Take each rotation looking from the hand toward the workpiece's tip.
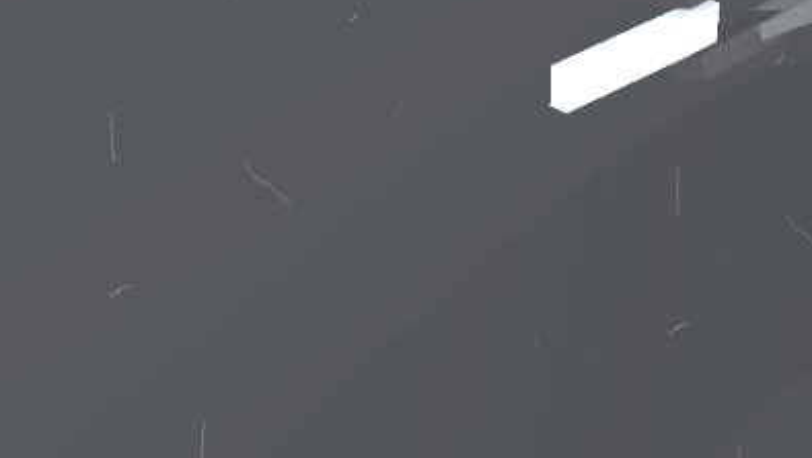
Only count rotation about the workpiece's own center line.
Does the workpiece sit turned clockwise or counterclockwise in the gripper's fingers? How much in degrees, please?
Counterclockwise, 18°
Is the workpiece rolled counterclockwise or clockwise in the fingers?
Counterclockwise
